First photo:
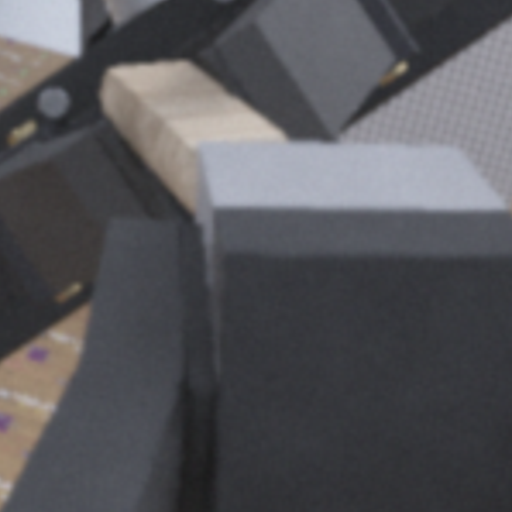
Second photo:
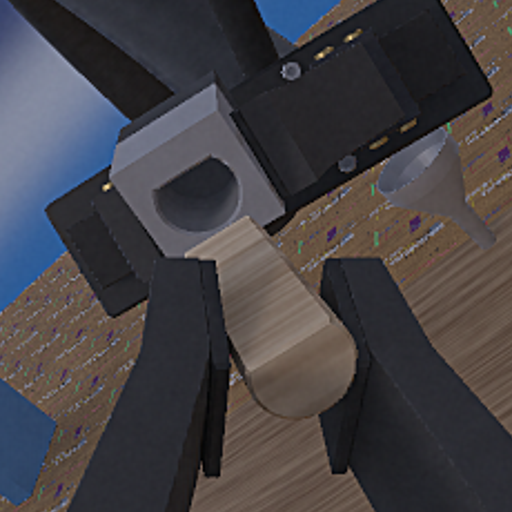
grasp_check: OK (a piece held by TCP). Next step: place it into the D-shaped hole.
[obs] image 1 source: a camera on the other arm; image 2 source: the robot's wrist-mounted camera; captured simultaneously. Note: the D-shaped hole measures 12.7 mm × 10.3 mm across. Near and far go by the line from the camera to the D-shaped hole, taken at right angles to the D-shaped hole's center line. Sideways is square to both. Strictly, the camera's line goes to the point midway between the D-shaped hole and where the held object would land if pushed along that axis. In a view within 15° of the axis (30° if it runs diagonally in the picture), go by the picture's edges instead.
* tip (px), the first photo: (238, 173)
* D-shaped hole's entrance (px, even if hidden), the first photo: (321, 267)
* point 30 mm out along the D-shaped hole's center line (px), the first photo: (278, 160)
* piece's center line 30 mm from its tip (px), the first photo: (160, 101)
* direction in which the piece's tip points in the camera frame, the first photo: [0.23, 0.30, -0.92]
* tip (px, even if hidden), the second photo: (226, 253)
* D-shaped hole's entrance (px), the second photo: (197, 195)
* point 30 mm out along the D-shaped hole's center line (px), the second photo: (198, 281)
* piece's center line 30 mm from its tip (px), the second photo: (289, 347)
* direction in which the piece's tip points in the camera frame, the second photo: [-0.16, -0.34, 0.93]
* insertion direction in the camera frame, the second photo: [0.02, -0.44, 0.90]
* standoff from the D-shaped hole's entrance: 26.2 mm
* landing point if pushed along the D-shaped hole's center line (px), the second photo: (221, 182)
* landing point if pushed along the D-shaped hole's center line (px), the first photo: (267, 269)
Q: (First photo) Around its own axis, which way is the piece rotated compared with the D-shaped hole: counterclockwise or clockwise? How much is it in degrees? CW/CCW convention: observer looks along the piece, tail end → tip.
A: clockwise, 4°
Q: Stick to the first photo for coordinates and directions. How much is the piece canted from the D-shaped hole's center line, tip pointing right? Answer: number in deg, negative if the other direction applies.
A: 11
